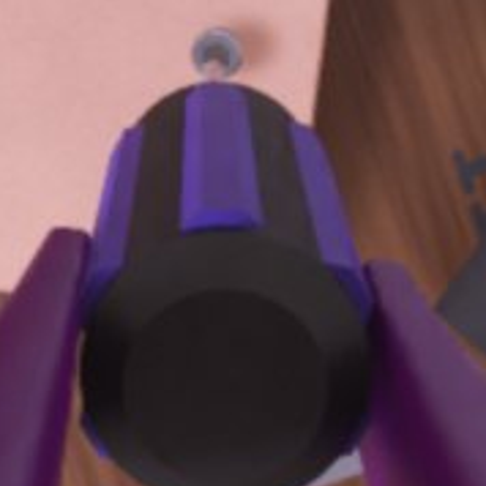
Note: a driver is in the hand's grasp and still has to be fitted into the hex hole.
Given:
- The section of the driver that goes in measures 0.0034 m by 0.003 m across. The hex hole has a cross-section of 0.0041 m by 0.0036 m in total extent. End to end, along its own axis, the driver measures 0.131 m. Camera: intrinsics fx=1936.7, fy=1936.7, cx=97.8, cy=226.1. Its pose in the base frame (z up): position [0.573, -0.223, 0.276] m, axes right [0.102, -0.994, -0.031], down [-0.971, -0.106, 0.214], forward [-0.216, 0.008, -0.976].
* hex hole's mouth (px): (216, 56)
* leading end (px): (212, 72)
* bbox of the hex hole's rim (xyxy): [202, 42, 230, 70]
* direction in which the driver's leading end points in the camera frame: [0.05, -0.23, 0.97]

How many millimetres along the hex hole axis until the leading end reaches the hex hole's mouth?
Hard to tell when looking along the axis: about 0 to 18 mm. A side view would help.
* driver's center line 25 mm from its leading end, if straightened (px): (218, 101)
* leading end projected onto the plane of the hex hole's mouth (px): (210, 61)

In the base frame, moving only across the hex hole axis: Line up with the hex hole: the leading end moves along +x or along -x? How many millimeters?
0.8 mm +x

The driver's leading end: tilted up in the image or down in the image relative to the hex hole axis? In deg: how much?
1° up

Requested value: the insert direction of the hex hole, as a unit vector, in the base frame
[0.00, 0.00, -1.00]

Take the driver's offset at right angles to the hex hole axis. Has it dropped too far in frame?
Yes

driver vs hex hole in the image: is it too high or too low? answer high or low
low

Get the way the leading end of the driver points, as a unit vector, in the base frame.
[0.02, -0.02, -1.00]

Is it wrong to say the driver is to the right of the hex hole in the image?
Yes

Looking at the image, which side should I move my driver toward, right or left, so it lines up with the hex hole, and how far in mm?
Right, 0.8 mm

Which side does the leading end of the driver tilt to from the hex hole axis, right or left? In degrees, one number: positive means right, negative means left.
1

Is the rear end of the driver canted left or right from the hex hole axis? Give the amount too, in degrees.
1° left
